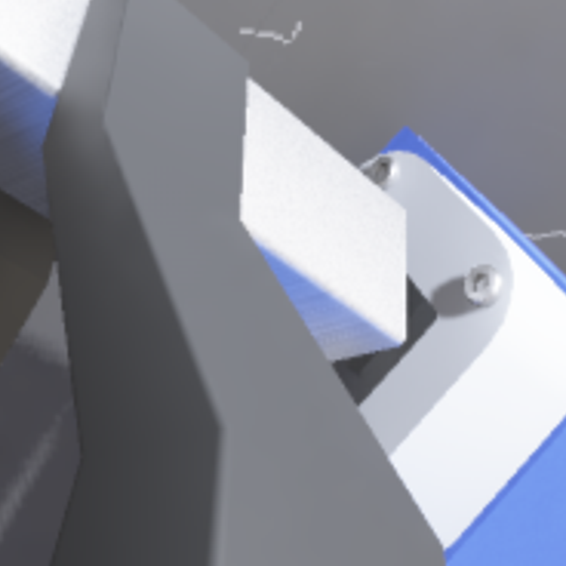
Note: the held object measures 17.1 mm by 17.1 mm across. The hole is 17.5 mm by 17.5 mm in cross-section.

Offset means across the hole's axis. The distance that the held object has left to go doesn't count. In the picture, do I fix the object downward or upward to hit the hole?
Fix it downward in the picture.
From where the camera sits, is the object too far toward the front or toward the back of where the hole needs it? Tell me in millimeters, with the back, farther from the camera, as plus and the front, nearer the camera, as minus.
-4.6 mm
